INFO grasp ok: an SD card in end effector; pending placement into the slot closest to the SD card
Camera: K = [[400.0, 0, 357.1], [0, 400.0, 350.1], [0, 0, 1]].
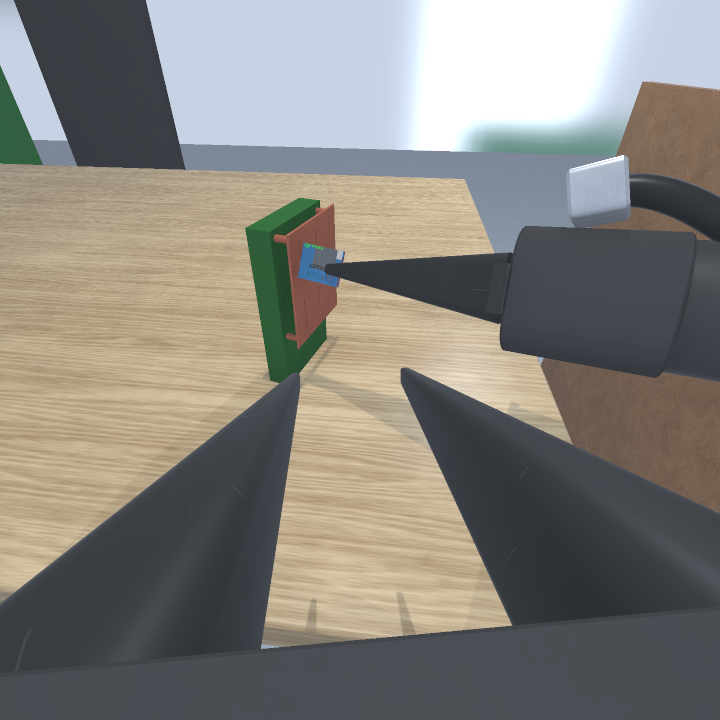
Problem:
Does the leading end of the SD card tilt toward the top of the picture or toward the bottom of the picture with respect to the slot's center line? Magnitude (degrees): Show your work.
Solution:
Leading end at [301, 260]
10 mm back along its center line: [313, 263]
If it were straight, that would be at [314, 262]
The difference has a component of 0.7 px toward the bottom of the picture
At about 1.48 px/mm, that's 0.7 / 1.48 = 0.5 mm
Its back end leans asin(0.5 / 10) = 3° that way, so its leading end points toward the top of the picture
=> 3° up
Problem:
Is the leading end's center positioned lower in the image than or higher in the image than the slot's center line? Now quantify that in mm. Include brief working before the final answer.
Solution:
Leading end at [301, 260], slot at [301, 257]
Gap along the axis ≈ 0.7 mm
Pushed straight in, it lands at [300, 260]
Its miss has a component of 3.0 px toward the bottom of the picture
Scale that way ≈ 1.46 px/mm
Offset = 3.0 / 1.46 = 2.1 mm
=> 2.1 mm lower
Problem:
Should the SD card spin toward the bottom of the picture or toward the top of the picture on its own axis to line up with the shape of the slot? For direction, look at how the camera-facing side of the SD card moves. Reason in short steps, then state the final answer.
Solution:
Across its leading end, its midline runs from [298, 277] to [304, 242]
Matched to the slot, that would run from [302, 276] to [299, 243]
So it's rolled about 25° toward the top of the picture
=> down
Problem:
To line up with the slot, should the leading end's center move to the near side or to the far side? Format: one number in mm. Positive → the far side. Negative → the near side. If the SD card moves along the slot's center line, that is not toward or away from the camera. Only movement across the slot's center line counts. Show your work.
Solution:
Leading end at [301, 260], slot at [301, 257]
Gap along the axis ≈ 0.7 mm
Pushed straight in, it lands at [300, 260]
Its miss has a component of 0.7 px to the near side
Scale that way ≈ 0.66 px/mm
Offset = 0.7 / 0.66 = 1.1 mm
=> +1.1
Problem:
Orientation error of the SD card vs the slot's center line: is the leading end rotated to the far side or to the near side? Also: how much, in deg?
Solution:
6° to the far side
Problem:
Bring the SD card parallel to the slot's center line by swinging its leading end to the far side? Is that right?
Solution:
no
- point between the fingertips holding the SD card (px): [328, 269]
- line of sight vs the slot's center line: 63°
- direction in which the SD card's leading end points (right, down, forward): [-0.89, -0.28, 0.37]
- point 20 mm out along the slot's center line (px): [327, 261]
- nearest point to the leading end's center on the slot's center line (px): [302, 257]
